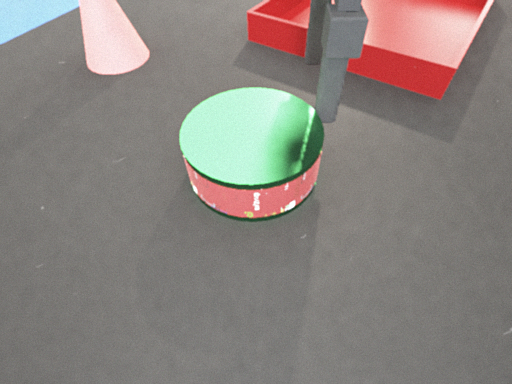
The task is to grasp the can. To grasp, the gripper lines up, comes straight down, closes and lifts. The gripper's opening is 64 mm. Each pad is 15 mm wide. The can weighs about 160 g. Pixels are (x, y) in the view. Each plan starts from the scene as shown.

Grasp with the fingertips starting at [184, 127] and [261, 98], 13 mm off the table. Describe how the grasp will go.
The fingers miss it, and close on air.

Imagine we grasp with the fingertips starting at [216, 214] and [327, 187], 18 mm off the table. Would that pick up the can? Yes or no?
No
